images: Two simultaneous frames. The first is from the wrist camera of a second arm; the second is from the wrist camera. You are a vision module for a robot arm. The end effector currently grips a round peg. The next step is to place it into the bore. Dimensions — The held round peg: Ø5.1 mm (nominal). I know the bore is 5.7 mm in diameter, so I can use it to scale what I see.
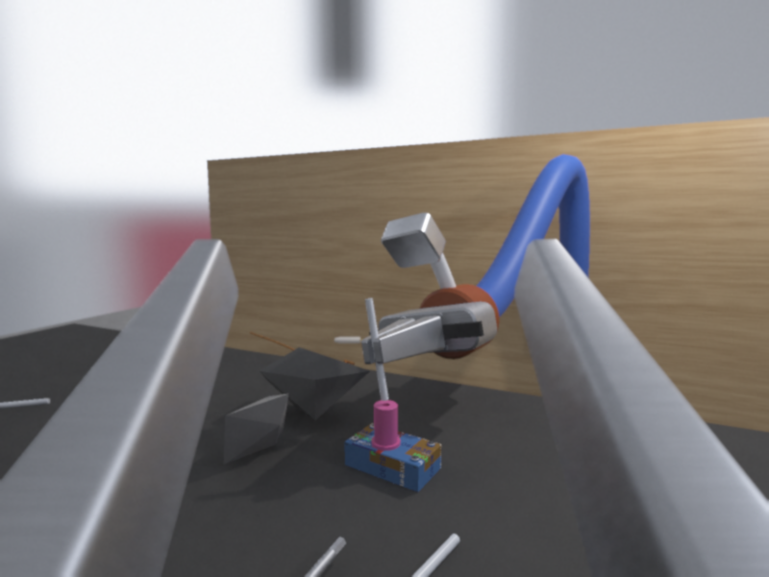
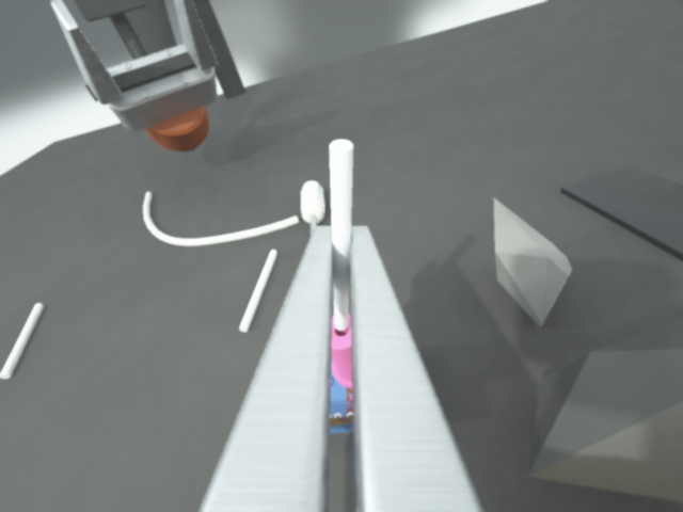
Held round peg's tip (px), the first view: (384, 400)
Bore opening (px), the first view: (385, 404)
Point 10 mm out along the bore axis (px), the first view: (385, 391)
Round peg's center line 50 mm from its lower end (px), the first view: (373, 329)
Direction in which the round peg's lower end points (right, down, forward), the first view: [0.16, 0.99, -0.01]
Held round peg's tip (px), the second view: (341, 324)
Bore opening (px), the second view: (341, 330)
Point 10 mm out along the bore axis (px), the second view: (335, 314)
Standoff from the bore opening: 3.2 mm
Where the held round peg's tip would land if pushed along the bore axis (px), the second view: (343, 329)
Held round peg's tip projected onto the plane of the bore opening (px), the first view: (384, 404)
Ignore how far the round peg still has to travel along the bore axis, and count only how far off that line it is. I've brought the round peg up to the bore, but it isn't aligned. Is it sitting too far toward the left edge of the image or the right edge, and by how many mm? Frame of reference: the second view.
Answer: The right edge, 0.6 mm
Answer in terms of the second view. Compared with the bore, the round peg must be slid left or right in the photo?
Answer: Left
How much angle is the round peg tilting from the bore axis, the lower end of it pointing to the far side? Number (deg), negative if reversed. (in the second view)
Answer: 6
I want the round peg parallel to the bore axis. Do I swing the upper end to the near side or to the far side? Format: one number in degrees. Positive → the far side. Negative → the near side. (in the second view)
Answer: 6
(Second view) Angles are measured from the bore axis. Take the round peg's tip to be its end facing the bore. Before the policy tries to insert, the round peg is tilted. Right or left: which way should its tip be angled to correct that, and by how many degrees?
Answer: Right, 11 degrees
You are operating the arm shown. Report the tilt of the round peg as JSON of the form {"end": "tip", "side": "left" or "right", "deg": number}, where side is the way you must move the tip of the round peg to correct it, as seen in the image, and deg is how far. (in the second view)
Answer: {"end": "tip", "side": "right", "deg": 11}
